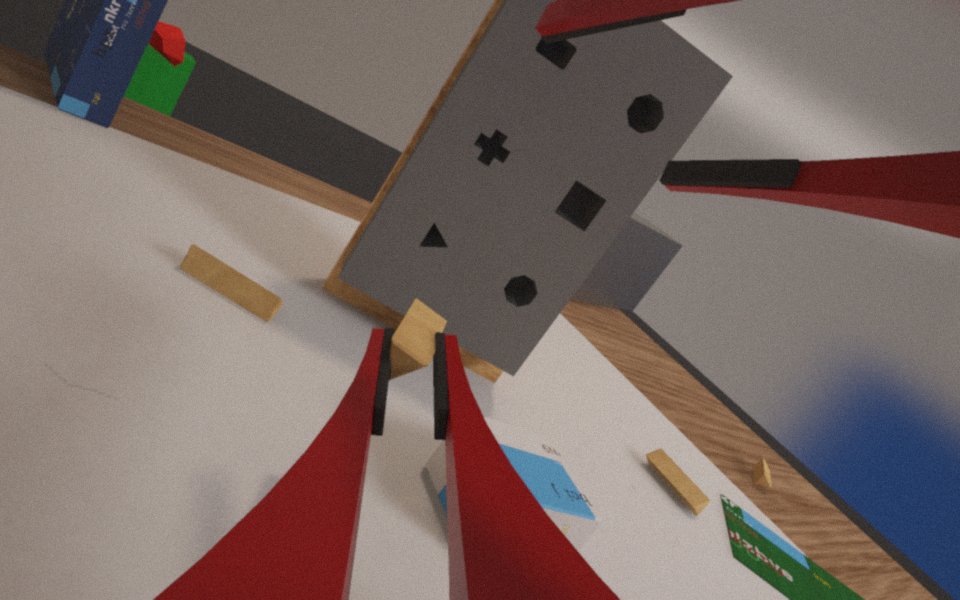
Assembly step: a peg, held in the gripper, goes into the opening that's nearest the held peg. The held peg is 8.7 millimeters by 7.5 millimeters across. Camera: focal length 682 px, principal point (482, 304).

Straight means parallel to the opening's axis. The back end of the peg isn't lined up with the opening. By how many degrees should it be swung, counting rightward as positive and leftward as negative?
+8°
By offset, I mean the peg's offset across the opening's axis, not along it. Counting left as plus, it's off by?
2.5 mm
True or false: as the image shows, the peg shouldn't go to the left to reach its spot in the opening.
True
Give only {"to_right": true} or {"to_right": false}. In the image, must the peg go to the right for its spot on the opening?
{"to_right": true}
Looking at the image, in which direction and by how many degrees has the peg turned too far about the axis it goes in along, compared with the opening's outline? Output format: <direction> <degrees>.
counterclockwise 26
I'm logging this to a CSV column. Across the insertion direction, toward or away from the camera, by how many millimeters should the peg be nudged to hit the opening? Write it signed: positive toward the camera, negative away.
-0.6
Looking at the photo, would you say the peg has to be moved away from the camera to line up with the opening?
Yes
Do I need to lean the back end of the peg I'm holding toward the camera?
No.
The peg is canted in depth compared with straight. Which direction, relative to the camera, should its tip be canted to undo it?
Toward the camera
